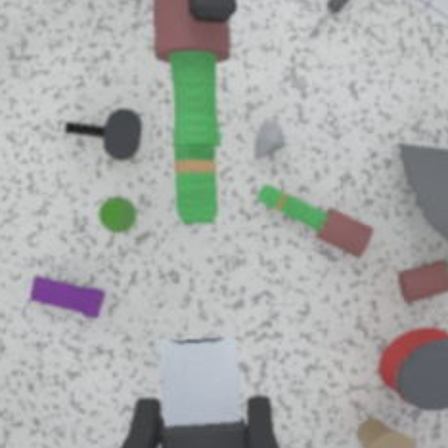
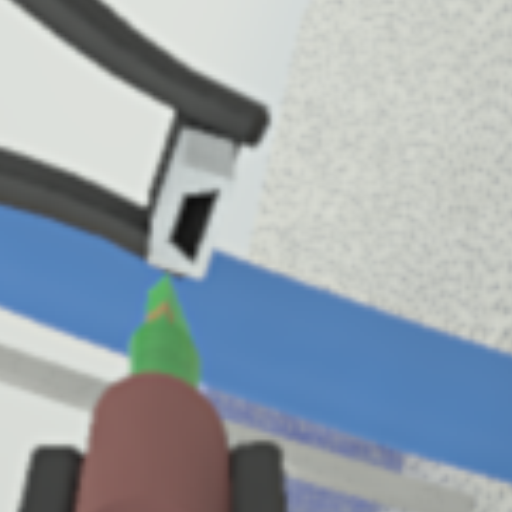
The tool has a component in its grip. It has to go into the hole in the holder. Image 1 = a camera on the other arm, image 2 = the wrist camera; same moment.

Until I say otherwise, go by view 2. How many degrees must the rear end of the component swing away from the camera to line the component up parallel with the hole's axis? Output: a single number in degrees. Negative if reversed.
0
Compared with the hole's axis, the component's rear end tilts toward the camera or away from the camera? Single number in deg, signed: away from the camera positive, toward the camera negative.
0
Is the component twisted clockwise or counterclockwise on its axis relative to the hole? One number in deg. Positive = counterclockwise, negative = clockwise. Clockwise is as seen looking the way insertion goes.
36
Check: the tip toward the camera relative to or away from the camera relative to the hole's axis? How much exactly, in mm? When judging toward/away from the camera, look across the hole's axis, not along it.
Away, 1.7 mm
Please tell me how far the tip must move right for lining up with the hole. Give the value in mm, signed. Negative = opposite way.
2.8
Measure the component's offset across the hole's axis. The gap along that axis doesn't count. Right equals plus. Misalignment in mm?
-2.8 mm
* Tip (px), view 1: [201, 224]
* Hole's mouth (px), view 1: [197, 340]
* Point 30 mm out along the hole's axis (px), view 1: [191, 222]
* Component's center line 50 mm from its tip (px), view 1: [191, 28]
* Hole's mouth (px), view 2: [191, 222]
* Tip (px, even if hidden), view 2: [169, 302]
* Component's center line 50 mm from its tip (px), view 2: [157, 473]
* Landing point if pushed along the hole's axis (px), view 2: [174, 231]
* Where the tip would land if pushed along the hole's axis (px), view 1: [207, 341]
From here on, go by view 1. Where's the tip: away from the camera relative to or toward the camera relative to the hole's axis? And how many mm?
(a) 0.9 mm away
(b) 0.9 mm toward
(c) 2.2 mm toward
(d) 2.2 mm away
c
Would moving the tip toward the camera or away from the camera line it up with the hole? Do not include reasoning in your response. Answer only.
Away
